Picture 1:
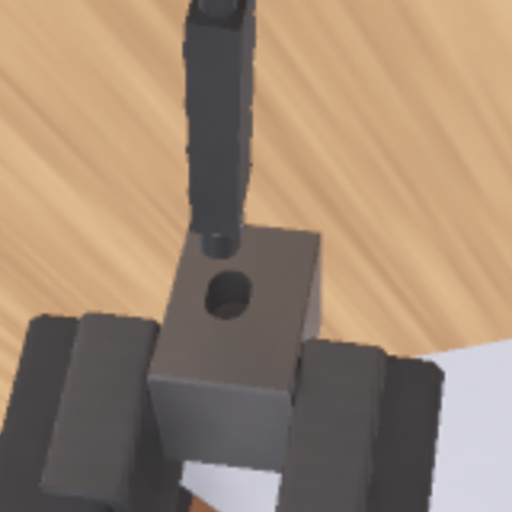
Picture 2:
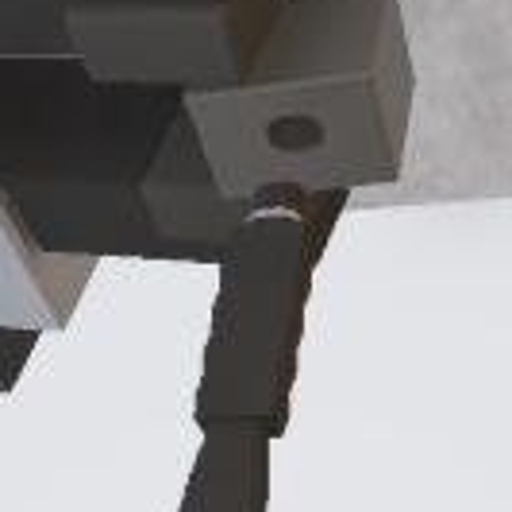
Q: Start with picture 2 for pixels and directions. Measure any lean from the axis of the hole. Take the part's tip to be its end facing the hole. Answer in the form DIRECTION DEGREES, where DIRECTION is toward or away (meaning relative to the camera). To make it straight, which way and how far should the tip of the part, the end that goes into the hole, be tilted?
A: away 4
